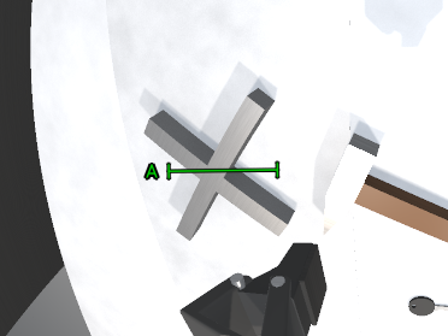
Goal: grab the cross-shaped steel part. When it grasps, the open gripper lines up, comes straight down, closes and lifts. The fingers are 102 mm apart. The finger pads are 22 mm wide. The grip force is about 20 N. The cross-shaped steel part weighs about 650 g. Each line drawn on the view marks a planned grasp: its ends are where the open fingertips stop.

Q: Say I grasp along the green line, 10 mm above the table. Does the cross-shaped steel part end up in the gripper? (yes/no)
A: yes
